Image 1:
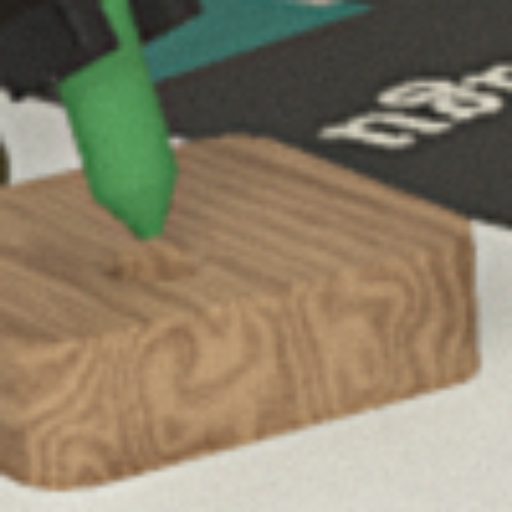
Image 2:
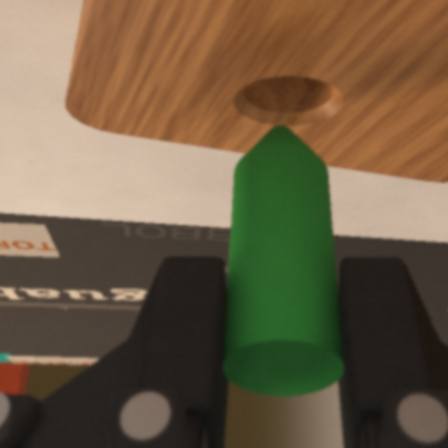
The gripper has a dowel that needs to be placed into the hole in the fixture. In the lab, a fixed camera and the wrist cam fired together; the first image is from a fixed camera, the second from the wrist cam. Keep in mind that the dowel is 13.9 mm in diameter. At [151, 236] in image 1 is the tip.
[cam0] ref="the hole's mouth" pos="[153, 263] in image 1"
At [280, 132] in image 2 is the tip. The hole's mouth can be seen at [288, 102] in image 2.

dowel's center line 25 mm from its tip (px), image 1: [102, 76]
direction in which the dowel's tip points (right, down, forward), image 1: [0.30, 0.95, -0.07]
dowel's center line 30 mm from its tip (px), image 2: [282, 318]
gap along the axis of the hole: 0.48 cm
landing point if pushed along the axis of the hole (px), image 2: [280, 105]
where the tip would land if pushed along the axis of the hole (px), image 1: [153, 267]

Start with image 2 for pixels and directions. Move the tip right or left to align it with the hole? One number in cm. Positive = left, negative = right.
-0.12

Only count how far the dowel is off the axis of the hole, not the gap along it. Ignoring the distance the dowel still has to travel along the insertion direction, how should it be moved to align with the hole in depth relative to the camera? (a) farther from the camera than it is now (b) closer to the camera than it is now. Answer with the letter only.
b

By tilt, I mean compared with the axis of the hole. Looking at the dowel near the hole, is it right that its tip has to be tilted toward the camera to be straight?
Yes

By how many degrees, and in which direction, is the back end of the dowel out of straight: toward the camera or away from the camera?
18°, toward the camera

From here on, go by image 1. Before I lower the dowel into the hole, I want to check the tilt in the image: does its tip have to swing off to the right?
No

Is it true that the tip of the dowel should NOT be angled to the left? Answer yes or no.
no
